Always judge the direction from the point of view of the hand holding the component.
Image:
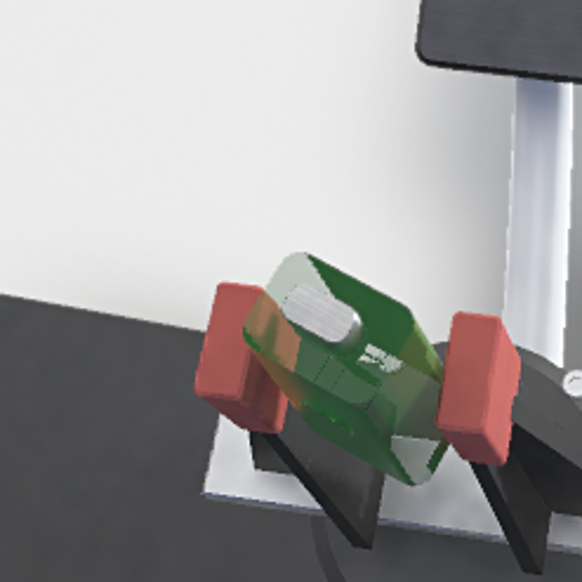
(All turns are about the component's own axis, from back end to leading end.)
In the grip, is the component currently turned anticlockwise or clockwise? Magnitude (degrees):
20° anticlockwise
